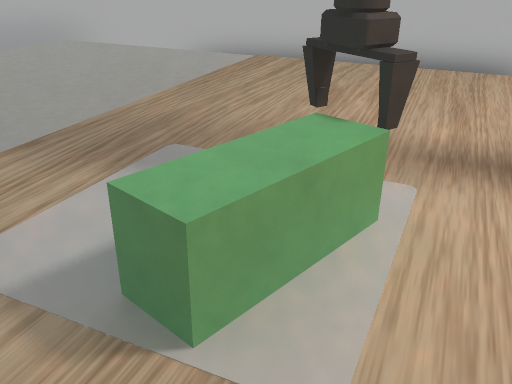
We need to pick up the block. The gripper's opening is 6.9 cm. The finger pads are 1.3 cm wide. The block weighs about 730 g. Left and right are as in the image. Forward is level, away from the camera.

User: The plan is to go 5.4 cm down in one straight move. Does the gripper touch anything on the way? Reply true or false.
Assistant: false
